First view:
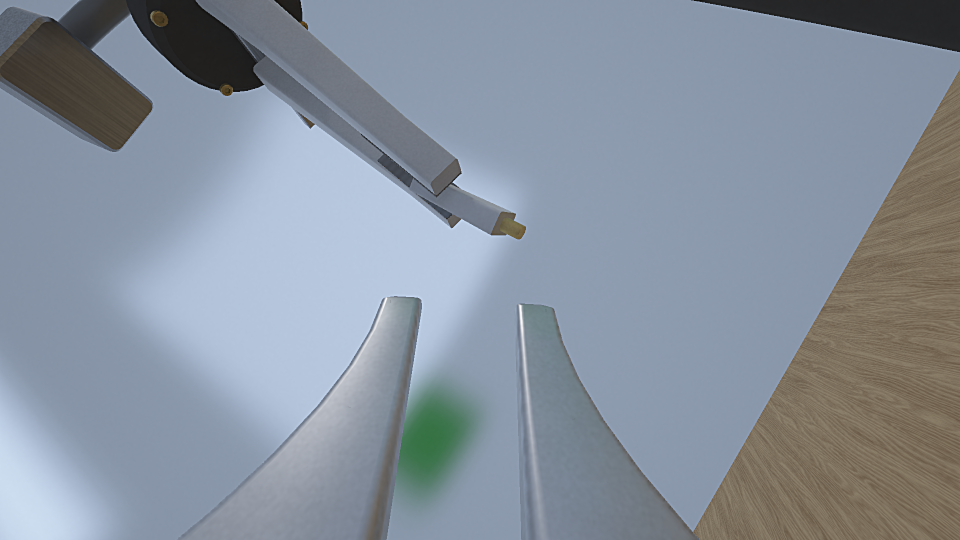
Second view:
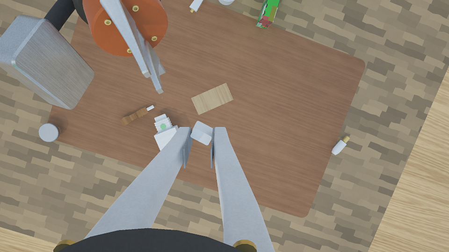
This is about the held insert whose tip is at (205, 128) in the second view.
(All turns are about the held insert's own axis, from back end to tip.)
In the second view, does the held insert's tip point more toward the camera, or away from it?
away
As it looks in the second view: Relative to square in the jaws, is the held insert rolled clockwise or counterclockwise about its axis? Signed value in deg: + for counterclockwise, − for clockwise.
-28
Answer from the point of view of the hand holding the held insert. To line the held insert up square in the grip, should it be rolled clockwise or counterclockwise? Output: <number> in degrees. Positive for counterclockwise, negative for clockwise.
28
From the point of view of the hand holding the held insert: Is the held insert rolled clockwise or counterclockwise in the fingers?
clockwise
